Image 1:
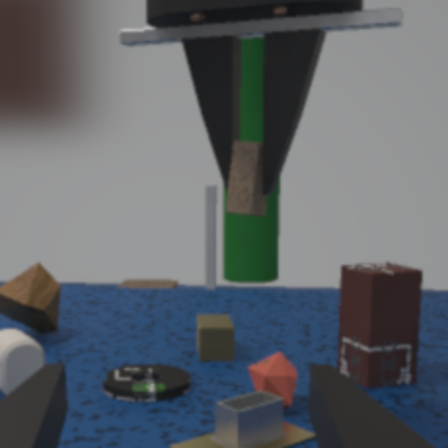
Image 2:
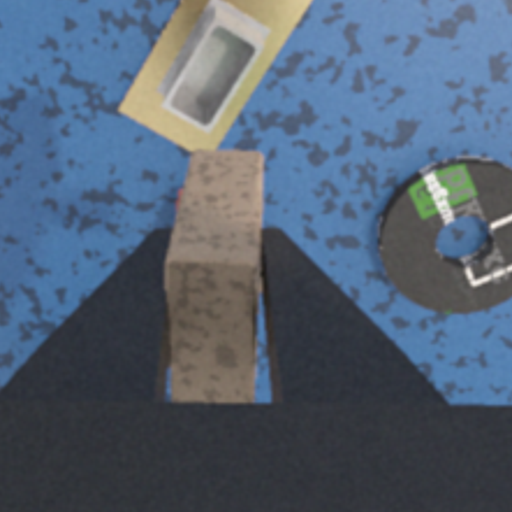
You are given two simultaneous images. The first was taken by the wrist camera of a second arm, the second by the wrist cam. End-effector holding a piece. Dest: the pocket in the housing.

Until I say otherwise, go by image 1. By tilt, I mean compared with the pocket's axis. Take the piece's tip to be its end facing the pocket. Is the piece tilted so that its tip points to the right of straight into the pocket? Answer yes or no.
no

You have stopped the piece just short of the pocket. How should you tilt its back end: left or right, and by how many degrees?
Left, 6.2°
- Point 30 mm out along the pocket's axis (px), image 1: (250, 338)
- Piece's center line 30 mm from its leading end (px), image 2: (211, 335)
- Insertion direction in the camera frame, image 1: [0.01, 0.98, 0.19]
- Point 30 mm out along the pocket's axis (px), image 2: (211, 111)

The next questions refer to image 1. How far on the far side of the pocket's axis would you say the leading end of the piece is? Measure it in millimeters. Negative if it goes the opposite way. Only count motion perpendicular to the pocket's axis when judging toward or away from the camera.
1.0

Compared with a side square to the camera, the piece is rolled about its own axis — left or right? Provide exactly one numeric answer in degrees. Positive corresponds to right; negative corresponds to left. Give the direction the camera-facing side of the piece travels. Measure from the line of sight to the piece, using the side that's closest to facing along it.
-15.8

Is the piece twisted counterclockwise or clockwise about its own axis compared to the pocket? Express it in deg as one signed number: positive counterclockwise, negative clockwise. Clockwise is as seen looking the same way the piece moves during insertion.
31.3
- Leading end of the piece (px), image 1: (245, 214)
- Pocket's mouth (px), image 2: (212, 76)
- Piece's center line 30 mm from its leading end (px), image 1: (253, 146)
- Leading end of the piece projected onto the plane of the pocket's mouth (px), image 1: (243, 399)
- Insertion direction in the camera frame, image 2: [0.03, -0.35, 0.94]
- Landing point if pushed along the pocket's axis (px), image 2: (223, 77)

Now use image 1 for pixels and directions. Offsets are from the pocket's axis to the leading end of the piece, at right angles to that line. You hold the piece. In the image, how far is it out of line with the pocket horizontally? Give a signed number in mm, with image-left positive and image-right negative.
+2.9 mm

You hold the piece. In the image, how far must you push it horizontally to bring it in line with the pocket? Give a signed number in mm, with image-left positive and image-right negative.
-2.9 mm
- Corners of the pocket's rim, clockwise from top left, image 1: (219, 402), (260, 391), (279, 398), (238, 410)
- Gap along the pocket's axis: 86.4 mm
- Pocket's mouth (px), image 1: (249, 400)
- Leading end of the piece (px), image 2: (227, 216)
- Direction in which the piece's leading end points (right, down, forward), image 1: [-0.11, 0.99, 0.12]

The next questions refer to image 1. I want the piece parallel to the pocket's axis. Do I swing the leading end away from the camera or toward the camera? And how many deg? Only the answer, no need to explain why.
Away, 4.8 degrees
